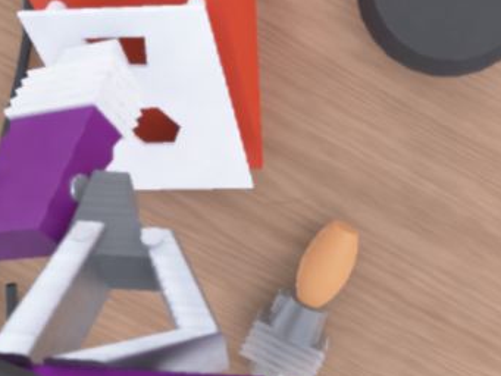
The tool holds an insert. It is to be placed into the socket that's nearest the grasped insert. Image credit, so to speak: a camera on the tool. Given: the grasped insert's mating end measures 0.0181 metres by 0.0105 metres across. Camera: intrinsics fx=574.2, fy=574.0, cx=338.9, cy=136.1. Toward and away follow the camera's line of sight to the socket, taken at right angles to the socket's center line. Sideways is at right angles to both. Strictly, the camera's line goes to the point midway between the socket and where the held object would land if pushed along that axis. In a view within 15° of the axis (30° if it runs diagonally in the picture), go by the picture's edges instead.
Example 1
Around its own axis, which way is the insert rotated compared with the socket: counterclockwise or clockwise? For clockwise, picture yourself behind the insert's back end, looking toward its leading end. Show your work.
Across its leading end, its midline runs from [92, 43] to [111, 68]
Matched to the socket, that would run from [95, 43] to [108, 68]
So it's rolled about 13° counterclockwise
Answer: counterclockwise
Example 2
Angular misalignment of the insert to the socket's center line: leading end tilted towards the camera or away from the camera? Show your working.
If it were straight, the insert would be seen about 44° from end-on
It's seen about 49° from end-on
Its back end leans 49 - 44 = 5° away from the camera, so its leading end points towards the camera
Answer: towards
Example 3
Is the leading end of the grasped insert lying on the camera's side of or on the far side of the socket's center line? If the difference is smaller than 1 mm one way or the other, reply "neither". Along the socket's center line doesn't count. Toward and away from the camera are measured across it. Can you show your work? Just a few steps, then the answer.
Leading end at [102, 56], socket at [119, 53]
Gap along the axis ≈ 1.6 mm
Pushed straight in, it lands at [103, 52]
Its miss has a component of 6.5 px away from the camera
Scale that way ≈ 2.42 px/mm
Offset = 6.5 / 2.42 = 2.7 mm
Answer: far side
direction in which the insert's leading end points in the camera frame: [0.07, -0.77, 0.63]
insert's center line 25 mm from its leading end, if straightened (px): [72, 114]
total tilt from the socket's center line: 5°
